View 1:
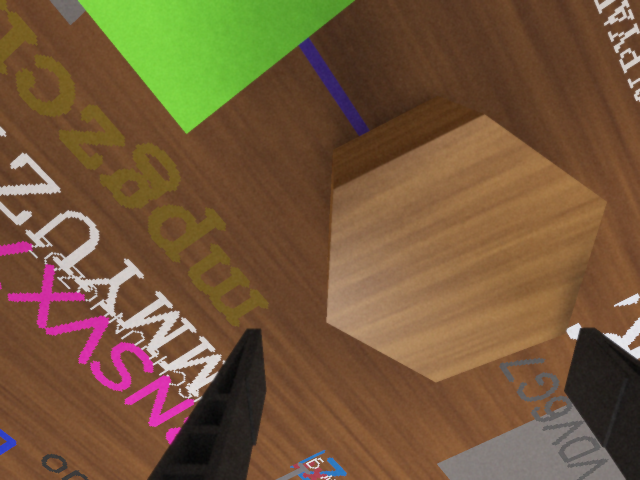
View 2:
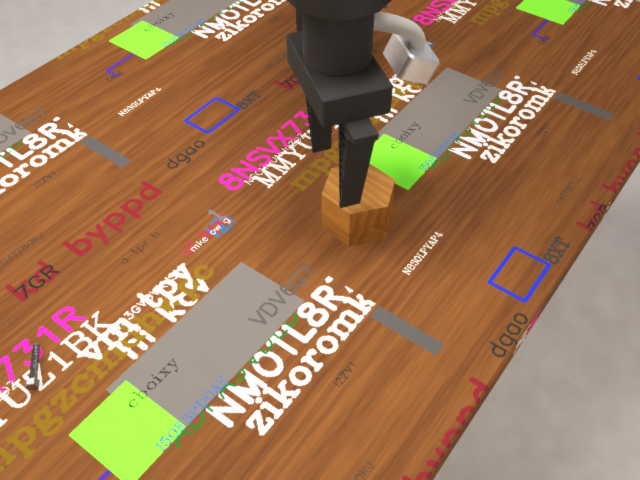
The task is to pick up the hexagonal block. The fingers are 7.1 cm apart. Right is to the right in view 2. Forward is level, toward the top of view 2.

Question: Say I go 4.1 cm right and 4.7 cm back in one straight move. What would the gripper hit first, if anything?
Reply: Nothing
